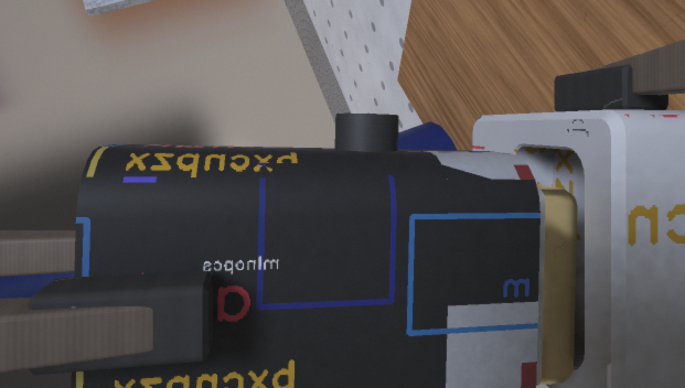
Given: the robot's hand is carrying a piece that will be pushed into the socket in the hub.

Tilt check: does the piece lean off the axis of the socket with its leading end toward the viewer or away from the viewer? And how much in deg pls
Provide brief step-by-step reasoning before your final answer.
If it were straight, the piece would be seen about 60° from end-on
It's seen about 58° from end-on
Its back end leans 60 - 58 = 2° toward the viewer, so its leading end points away from the viewer
So: away, 2°

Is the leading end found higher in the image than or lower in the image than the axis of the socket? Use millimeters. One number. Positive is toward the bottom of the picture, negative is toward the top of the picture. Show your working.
Leading end at (544, 272), socket at (542, 246)
Gap along the axis ≈ 0.6 mm
Pushed straight in, it lands at (547, 272)
Its miss has a component of 25.6 px toward the bottom of the picture
Scale that way ≈ 6.96 px/mm
Offset = 25.6 / 6.96 = 3.7 mm
So: 3.7

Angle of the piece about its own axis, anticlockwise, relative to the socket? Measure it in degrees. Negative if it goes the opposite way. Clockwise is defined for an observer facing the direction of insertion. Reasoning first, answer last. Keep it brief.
Across its leading end, its midline runs from (542, 356) to (546, 188)
Matched to the socket, that would run from (542, 356) to (546, 188)
So it's rolled about 0°
So: 0

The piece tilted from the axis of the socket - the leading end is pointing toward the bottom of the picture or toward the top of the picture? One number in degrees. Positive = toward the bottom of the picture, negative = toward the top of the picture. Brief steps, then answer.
Leading end at (544, 272)
30 mm back along its center line: (346, 279)
If it were straight, that would be at (345, 284)
The difference has a component of 5.0 px toward the top of the picture
At about 7.63 px/mm, that's 5.0 / 7.63 = 0.7 mm
Its back end leans asin(0.7 / 30) = 1° that way, so its leading end points toward the bottom of the picture
So: 1
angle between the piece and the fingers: 2°
